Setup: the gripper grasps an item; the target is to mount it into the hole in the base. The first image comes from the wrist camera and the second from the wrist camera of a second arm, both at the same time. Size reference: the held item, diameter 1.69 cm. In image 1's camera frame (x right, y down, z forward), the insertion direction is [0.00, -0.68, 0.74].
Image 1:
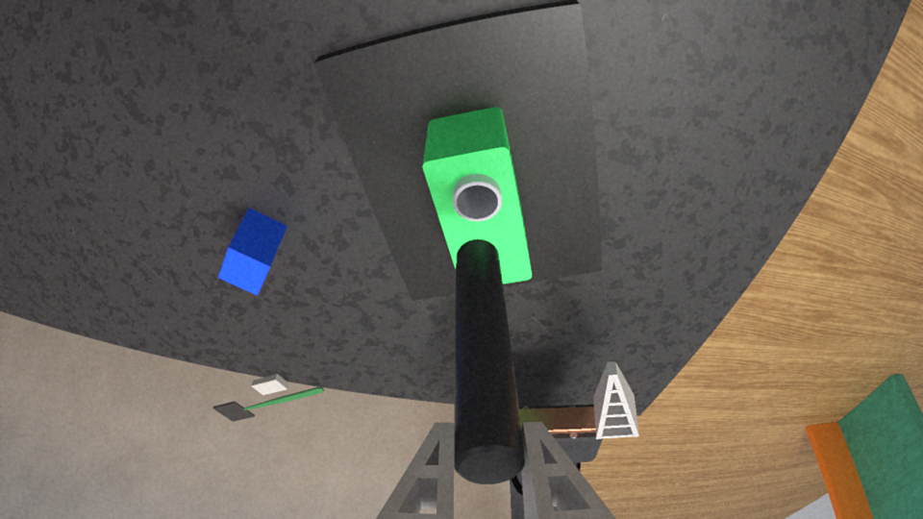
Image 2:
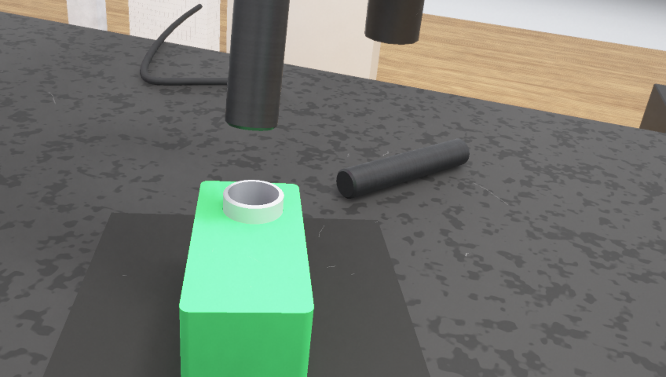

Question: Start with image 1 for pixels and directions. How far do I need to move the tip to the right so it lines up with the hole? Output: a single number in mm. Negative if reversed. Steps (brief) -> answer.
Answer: Tip at [477, 256], hole at [477, 202]
Gap along the axis ≈ 27.4 mm
Pushed straight in, it lands at [476, 214]
Its miss has a component of 1.7 px to the left
Scale that way ≈ 2.32 px/mm
Offset = 1.7 / 2.32 = 0.7 mm
Final answer: 0.7

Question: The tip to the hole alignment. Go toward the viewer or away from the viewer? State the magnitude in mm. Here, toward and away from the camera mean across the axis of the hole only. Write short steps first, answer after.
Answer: Image 1: tip at [477, 256], hole at [477, 202]
Image 2: tip at [251, 125], hole at [253, 192]
Let g be the gap along the axis, d the offset away from image 1's camera, and s the offset to the right in image 1
s ≈ -0.7 mm
In image 1 it looks 21.0 mm out along the axis: 0.58 g + 0.81 d = 21.0
In image 2 it looks 21.5 mm out along the axis: 0.88 g - 0.46 d - 0.07 s = 21.5
Solving: g = 27.6 mm, d = 6.2 mm
Final answer: 6.2 mm toward

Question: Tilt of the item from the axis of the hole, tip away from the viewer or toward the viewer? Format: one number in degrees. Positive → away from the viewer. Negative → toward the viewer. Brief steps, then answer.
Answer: If it were straight, the item would be seen about 42° from end-on
It's seen about 31° from end-on
Its tail end leans 42 - 31 = 11° toward the viewer, so its tip points away from the viewer
Final answer: 11
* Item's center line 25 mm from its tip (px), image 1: [479, 293]
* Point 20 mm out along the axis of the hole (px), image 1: [478, 232]
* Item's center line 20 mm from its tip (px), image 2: [256, 63]
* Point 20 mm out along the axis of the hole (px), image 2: [255, 140]
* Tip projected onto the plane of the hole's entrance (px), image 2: [248, 200]

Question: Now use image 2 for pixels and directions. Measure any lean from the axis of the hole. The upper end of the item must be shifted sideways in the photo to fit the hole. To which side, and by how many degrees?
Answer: Left, 3°

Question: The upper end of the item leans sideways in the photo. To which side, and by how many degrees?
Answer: Right, 3°

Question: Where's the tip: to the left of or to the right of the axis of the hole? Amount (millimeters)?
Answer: 1.7 mm left

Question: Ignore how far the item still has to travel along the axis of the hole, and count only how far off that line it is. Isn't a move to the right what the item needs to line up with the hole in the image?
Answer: Yes
